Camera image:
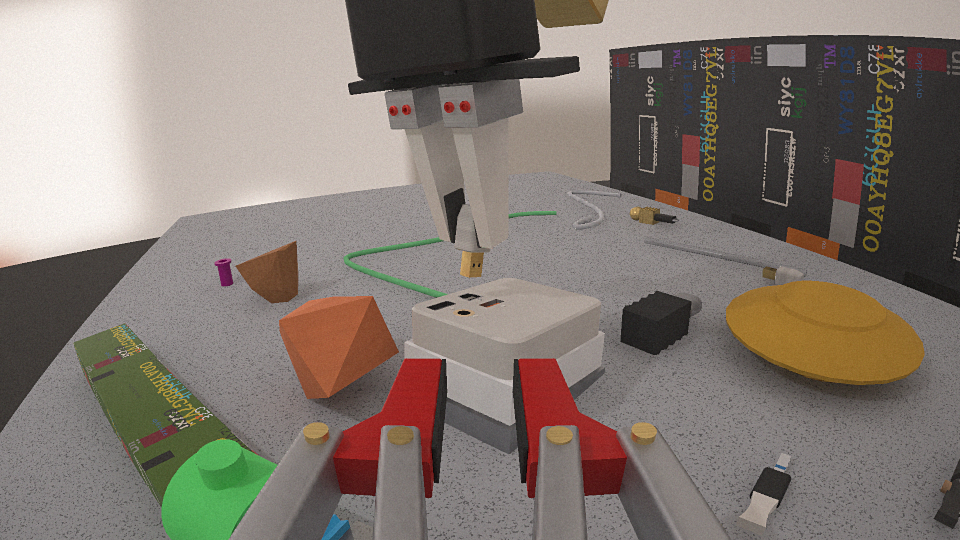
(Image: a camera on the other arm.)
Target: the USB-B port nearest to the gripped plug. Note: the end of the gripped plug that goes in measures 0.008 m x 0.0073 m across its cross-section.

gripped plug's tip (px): (469, 275)
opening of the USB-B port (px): (469, 296)
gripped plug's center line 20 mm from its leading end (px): (474, 233)
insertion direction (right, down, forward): [-0.03, 0.97, 0.25]
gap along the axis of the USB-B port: 10.5 mm
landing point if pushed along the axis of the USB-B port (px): (469, 297)
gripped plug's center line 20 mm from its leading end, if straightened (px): (470, 233)
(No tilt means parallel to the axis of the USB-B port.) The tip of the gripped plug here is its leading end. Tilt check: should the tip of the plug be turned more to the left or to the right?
right
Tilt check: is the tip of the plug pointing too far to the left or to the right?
left
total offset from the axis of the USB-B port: 1.3 mm
